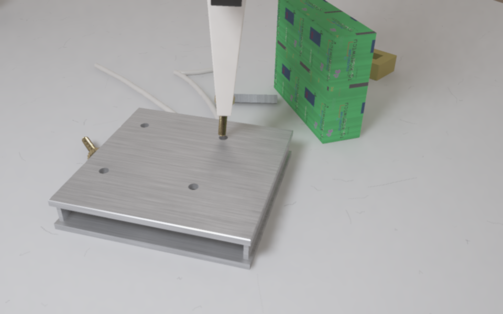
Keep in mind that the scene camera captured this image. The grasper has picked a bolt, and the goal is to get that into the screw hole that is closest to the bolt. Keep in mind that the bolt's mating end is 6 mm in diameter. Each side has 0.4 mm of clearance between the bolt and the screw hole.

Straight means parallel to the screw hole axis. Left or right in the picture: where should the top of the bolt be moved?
Left
